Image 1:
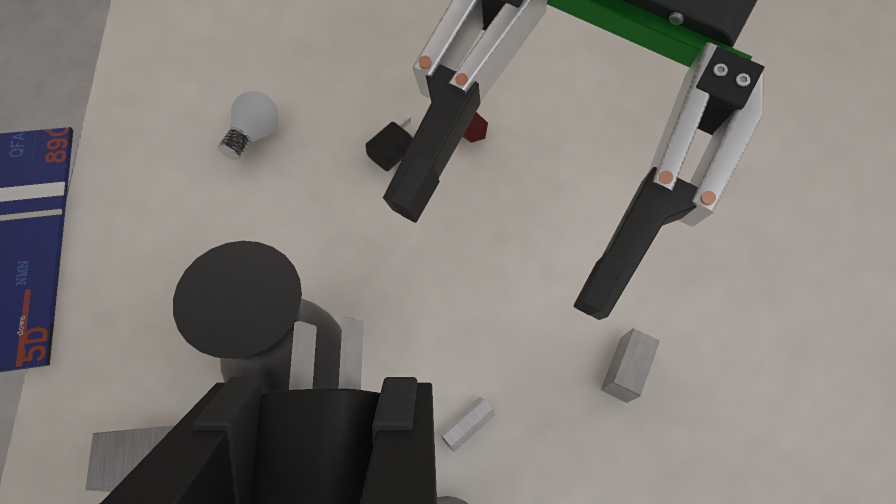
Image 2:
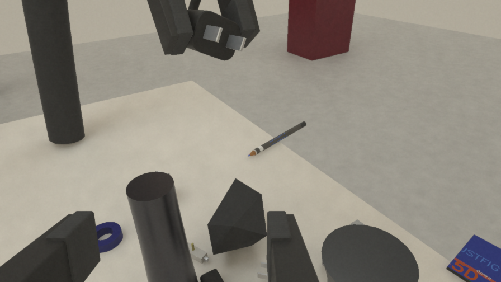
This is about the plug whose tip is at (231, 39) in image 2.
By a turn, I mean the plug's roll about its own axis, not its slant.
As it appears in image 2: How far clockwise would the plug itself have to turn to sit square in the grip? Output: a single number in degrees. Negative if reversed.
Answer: -23

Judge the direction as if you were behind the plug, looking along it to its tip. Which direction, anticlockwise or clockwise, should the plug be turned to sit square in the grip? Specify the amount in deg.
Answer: Clockwise, 23°

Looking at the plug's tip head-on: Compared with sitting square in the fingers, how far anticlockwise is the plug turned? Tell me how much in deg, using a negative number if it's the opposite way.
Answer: -23

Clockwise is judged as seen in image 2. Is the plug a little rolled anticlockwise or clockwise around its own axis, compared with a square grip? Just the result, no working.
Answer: Clockwise
